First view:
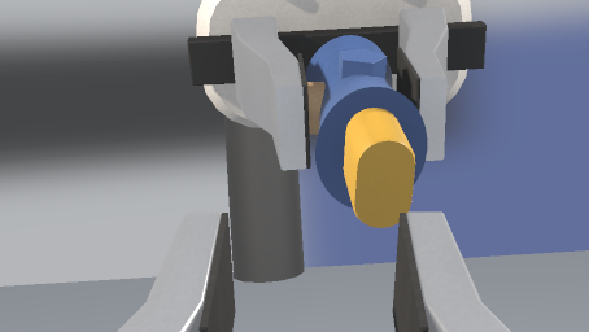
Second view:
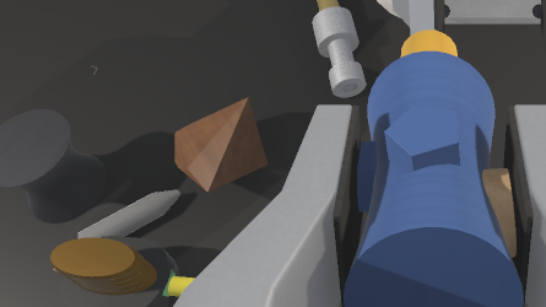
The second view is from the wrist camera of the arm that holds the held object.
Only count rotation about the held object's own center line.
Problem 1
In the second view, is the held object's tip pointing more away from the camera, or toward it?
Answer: Away
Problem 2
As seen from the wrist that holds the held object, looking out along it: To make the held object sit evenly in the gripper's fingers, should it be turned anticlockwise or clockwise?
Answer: Clockwise
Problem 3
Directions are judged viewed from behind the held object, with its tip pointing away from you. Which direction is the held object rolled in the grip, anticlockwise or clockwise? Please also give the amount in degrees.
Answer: 5° anticlockwise
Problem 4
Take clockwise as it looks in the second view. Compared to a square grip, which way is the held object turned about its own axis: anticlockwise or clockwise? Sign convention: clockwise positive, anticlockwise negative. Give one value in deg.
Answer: -5
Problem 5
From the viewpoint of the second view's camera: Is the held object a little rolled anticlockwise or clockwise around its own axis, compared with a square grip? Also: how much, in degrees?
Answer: 5° anticlockwise
